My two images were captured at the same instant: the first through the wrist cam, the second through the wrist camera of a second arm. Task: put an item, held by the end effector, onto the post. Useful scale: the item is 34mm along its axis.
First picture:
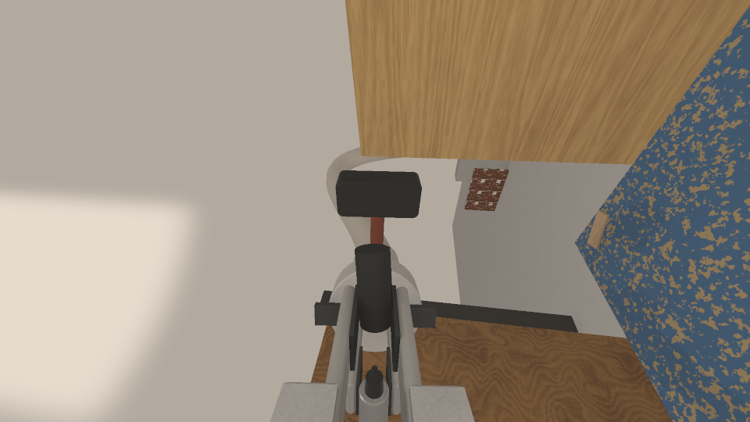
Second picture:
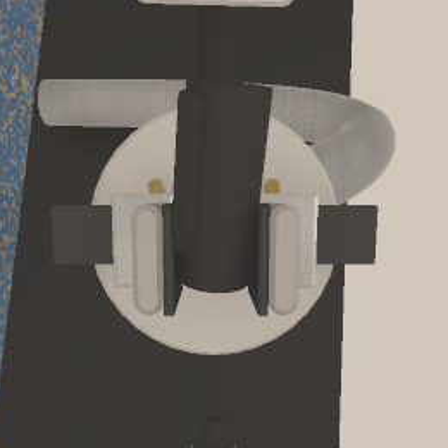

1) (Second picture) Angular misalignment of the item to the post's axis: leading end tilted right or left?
Left
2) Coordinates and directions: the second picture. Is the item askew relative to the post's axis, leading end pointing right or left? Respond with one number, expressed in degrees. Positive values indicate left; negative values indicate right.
+5
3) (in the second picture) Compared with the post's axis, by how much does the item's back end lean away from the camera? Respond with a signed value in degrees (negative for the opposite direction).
-8
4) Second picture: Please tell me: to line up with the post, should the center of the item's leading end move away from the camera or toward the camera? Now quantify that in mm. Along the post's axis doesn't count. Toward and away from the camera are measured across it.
Toward, 2.1 mm
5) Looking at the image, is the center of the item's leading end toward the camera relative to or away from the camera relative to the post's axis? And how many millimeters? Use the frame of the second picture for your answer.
Away, 2.1 mm
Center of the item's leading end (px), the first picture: (376, 323)
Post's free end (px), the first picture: (374, 368)
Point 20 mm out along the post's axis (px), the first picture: (375, 334)
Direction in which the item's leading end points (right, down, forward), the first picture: [0.06, 0.99, 0.16]
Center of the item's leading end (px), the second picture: (212, 278)
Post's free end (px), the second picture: (213, 418)
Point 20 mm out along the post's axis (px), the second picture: (213, 322)
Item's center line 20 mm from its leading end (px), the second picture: (222, 171)
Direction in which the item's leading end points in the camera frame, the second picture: [-0.08, 0.90, 0.43]
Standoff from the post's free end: 28.0 mm
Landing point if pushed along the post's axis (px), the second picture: (212, 413)
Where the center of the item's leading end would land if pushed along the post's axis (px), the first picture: (374, 372)
